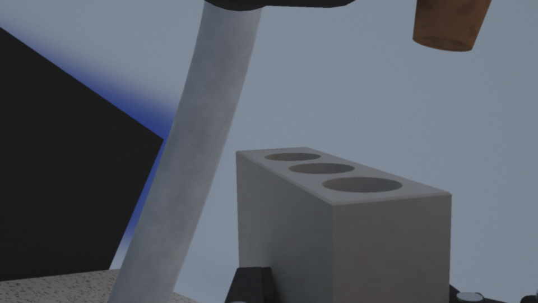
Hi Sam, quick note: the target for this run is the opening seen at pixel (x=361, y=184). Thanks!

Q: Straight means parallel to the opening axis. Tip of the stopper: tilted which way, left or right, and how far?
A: 13° to the left
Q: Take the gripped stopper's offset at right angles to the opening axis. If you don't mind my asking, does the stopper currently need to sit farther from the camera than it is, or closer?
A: closer
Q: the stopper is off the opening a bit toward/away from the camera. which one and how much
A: away, 7 mm
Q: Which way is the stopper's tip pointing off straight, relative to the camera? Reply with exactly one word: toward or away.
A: toward
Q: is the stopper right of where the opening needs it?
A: yes
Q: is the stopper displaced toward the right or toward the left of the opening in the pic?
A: toward the right
